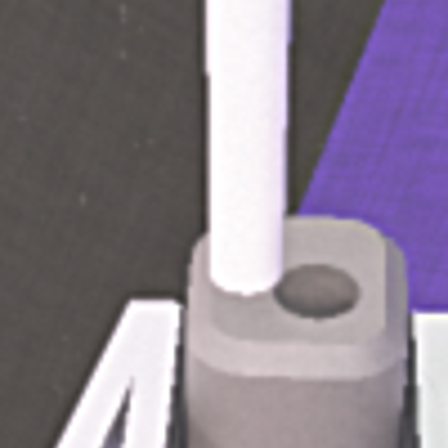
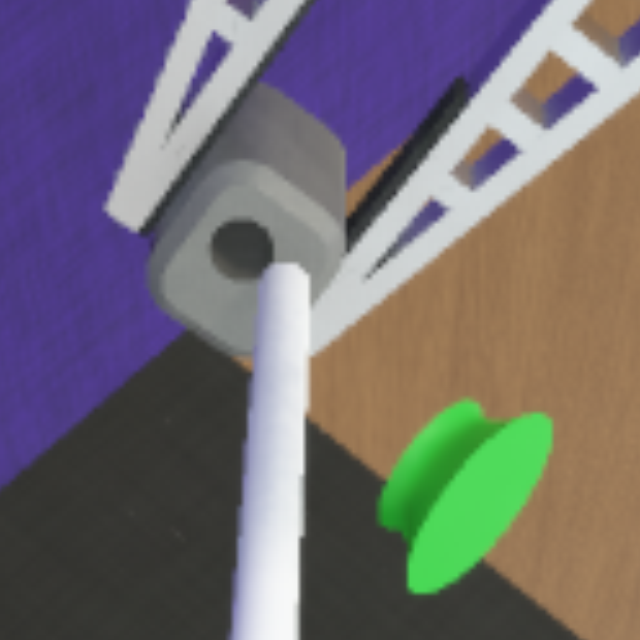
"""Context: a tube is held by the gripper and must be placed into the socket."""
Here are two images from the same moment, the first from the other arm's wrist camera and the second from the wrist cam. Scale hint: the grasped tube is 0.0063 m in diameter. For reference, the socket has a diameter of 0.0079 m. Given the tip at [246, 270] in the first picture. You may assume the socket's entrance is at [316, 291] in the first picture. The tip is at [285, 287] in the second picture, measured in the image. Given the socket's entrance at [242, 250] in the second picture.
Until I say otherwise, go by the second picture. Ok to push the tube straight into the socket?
Not yet. Shift the tube 5.5 mm left and 3.0 mm toward the camera. Then guide it straight in.
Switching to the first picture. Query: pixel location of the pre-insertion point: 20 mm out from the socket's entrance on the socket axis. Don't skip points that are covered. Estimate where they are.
[324, 101]
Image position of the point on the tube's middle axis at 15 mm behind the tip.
[247, 127]
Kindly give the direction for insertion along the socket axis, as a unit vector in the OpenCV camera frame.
[-0.05, 0.73, 0.68]
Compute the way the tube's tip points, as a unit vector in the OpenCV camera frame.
[-0.05, 0.73, 0.68]
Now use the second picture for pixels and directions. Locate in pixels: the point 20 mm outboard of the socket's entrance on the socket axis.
[235, 323]
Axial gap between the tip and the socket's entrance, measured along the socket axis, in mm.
2.3 mm
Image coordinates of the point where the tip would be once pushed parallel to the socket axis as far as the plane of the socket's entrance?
[285, 279]
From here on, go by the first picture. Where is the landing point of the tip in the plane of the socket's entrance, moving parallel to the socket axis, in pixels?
[245, 290]
